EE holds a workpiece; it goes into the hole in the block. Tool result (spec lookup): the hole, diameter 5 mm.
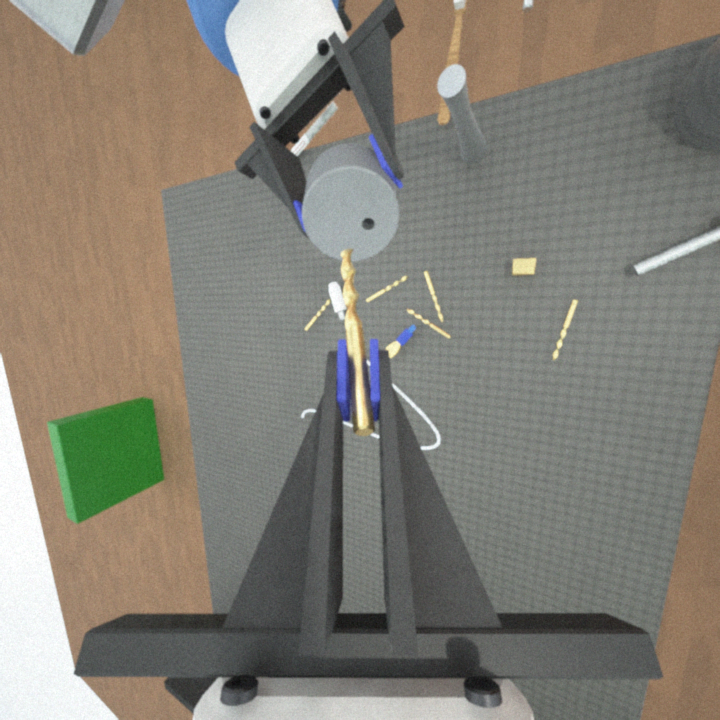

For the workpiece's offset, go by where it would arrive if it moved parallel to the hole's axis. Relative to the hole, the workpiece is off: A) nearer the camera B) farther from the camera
A
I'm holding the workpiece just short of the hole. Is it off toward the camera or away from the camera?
It's off toward the camera.
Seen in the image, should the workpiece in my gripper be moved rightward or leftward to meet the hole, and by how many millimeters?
Rightward, 8.1 mm
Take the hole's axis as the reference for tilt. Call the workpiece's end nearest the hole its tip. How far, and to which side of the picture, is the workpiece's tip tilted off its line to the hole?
3.0° to the left
